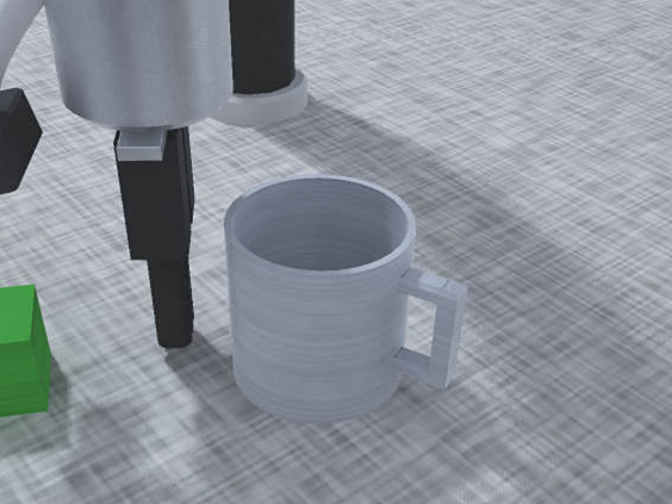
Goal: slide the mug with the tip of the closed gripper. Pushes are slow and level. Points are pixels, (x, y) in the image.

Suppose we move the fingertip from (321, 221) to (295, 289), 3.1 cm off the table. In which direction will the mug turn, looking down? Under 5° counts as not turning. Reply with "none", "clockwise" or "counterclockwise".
counterclockwise
